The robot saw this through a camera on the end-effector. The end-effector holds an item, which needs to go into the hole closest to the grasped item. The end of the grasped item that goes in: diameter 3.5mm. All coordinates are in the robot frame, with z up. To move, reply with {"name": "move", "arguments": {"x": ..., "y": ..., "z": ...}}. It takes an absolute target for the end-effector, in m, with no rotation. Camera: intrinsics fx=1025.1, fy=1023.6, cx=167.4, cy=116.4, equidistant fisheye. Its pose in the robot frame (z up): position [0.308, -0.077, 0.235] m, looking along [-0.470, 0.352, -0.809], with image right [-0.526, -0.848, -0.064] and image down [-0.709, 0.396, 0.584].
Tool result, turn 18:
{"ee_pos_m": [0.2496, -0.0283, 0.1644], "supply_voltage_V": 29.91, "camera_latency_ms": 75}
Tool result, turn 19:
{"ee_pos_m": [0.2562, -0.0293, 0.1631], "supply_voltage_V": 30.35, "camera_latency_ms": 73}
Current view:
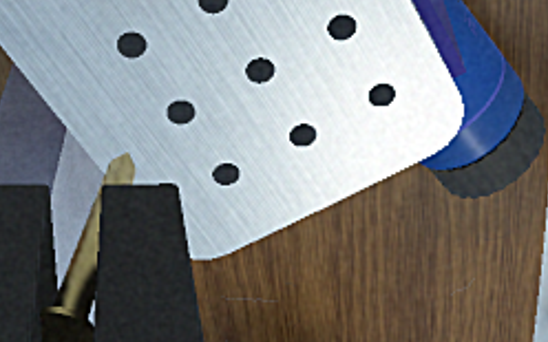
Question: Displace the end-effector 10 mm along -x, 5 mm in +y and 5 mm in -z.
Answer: {"name": "move", "arguments": {"x": 0.2462, "y": -0.0243, "z": 0.1581}}
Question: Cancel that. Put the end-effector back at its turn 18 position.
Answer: {"name": "move", "arguments": {"x": 0.2496, "y": -0.0283, "z": 0.1644}}
